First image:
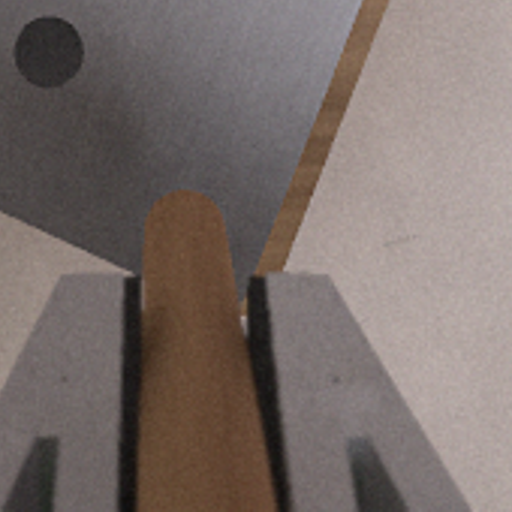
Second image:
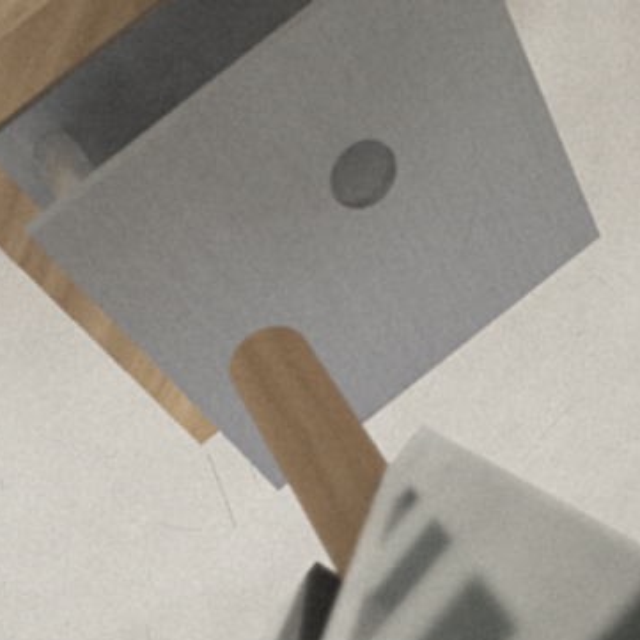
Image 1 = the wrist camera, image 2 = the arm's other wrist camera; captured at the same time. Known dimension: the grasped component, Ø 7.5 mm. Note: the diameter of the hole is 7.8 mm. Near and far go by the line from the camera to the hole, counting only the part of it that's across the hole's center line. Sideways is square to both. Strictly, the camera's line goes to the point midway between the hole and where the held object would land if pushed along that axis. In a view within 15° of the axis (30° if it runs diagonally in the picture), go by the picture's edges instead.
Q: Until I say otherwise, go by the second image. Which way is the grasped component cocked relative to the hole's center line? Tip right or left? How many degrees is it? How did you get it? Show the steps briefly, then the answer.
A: Tip at (266, 356)
20 mm back along its center line: (354, 501)
If it were straight, that would be at (367, 493)
The difference has a component of 15.0 px left
At about 13.08 px/mm, that's 15.0 / 13.08 = 1.1 mm
Its rear end leans asin(1.1 / 20) = 3° that way, so its tip points right
=> right, 3 deg
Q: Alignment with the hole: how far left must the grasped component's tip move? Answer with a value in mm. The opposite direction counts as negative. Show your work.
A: Tip at (266, 356), hole at (363, 175)
Gap along the axis ≈ 20.2 mm
Pushed straight in, it lands at (190, 253)
Its miss has a component of 181.0 px left
Scale that way ≈ 9.7 px/mm
Offset = 181.0 / 9.7 = 18.7 mm
=> -18.7
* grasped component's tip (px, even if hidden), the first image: (184, 228)
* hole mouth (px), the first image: (48, 52)
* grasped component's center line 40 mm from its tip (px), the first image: (201, 451)
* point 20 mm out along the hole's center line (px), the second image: (459, 262)
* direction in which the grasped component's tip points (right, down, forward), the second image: [-0.42, -0.59, 0.69]
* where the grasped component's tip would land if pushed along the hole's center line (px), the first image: (189, 172)
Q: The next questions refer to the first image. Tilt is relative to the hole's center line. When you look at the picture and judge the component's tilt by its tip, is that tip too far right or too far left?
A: The tip is too far left.
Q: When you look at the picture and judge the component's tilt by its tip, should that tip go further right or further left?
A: The tip should go further right.
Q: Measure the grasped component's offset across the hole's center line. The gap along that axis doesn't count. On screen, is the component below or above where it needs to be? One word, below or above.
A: below
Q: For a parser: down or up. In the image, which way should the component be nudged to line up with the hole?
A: up
